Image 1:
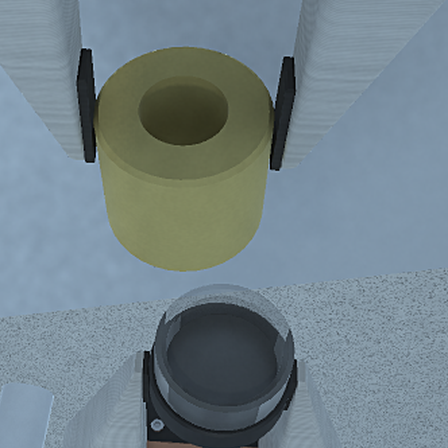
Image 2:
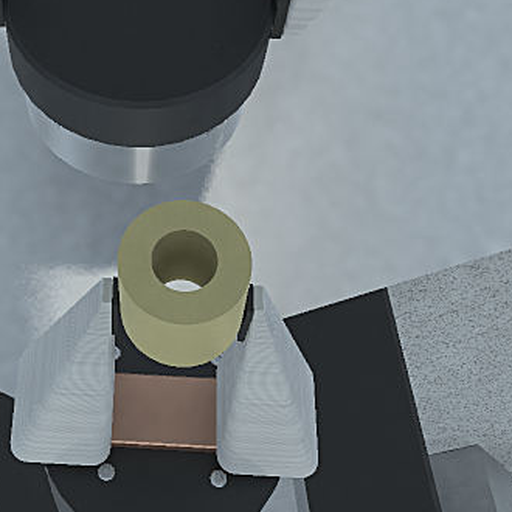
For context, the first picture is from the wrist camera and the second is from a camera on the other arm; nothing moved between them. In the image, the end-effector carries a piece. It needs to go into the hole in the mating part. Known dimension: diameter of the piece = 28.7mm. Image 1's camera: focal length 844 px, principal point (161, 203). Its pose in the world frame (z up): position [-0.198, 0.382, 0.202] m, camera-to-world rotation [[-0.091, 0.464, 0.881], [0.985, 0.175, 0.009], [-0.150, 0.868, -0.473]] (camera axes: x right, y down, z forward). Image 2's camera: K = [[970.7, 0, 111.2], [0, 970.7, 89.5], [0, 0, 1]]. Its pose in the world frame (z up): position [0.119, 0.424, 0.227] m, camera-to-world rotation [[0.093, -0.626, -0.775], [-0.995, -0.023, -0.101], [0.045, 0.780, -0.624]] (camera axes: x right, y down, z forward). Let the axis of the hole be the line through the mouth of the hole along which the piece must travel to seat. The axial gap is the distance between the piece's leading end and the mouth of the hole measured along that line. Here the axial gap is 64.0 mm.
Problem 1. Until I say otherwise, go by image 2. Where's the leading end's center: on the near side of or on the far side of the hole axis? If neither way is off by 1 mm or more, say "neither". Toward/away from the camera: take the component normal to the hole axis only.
neither
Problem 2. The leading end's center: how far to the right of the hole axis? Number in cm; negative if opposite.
+1.21
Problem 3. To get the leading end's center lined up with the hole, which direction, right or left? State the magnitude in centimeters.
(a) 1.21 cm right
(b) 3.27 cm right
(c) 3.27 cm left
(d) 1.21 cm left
d
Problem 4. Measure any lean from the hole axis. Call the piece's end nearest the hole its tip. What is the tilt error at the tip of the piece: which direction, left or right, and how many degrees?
Left, 2°
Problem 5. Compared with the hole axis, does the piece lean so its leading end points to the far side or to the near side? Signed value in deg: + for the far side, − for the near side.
+1
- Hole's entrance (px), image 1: (224, 345)
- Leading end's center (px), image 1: (184, 203)
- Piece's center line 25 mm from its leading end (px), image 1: (183, 117)
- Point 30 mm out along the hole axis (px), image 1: (234, 287)
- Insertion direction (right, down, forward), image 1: [-0.01, 0.56, 0.83]
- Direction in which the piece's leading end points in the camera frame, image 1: [0.03, 0.55, 0.84]
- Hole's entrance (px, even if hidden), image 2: (135, 86)
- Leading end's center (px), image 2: (184, 260)
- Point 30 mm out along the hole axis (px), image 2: (131, 176)
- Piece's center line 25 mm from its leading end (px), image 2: (181, 305)
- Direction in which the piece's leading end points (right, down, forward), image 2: [-0.03, -0.56, -0.82]
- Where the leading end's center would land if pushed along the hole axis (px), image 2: (211, 97)
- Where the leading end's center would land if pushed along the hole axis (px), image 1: (175, 347)
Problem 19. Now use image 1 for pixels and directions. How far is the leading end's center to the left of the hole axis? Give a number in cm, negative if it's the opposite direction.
+1.19
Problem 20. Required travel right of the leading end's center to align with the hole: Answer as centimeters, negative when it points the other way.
+1.19
